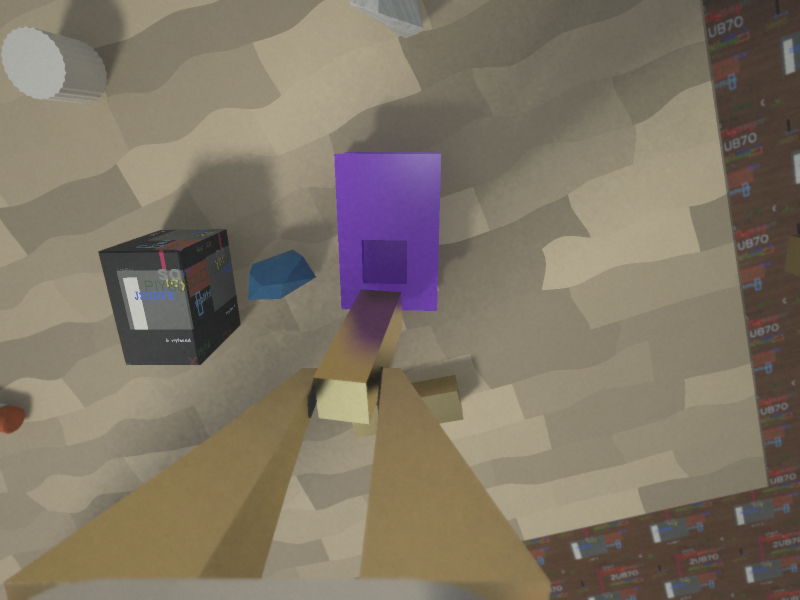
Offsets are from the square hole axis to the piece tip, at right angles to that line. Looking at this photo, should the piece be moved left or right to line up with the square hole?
It should be moved left.
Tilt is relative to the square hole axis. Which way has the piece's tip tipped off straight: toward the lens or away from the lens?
Toward the lens, by 13°.
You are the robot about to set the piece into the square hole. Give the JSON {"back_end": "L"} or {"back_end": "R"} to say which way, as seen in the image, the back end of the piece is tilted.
{"back_end": "L"}
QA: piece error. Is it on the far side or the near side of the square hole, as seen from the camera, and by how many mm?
Far side, 16 mm
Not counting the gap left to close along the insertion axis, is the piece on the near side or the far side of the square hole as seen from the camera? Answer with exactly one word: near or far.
far
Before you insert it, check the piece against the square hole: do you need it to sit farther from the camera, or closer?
Closer
